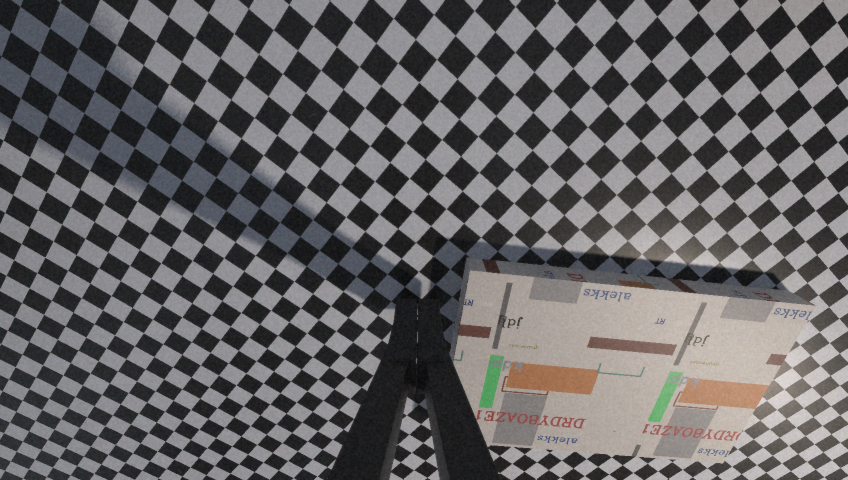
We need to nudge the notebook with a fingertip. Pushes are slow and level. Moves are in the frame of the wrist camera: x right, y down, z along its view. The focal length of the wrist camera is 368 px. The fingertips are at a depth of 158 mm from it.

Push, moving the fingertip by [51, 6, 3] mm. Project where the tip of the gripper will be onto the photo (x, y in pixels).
[534, 325]

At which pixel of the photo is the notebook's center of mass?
[605, 369]

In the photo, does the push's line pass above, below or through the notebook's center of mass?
Above it

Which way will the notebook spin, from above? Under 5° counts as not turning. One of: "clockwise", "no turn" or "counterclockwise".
clockwise

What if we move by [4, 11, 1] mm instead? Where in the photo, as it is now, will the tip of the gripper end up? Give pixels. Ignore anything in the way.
[426, 337]

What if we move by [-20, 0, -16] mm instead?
[363, 321]

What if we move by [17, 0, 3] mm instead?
[455, 311]

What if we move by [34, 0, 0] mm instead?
[496, 313]
